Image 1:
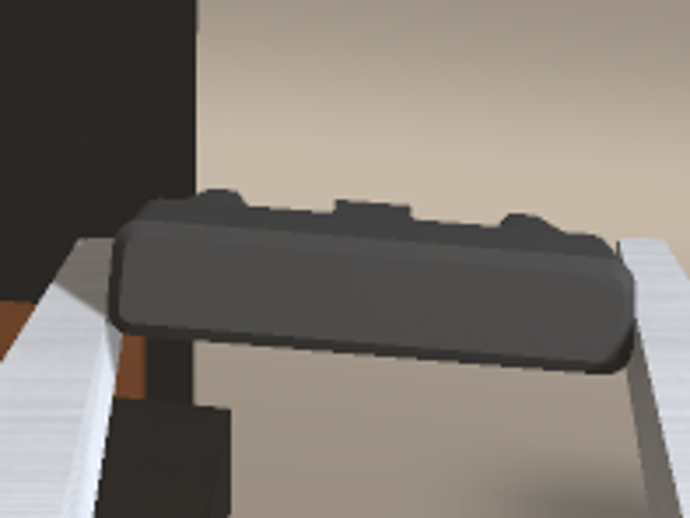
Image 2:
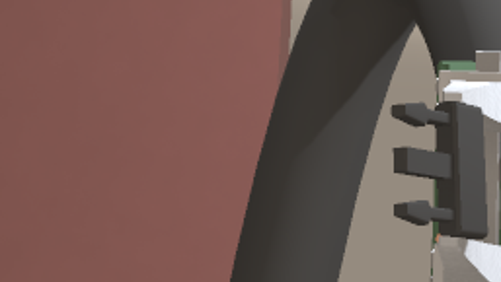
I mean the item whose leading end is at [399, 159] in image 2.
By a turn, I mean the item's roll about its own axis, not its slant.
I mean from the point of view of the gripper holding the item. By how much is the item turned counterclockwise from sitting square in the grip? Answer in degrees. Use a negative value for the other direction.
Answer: -5
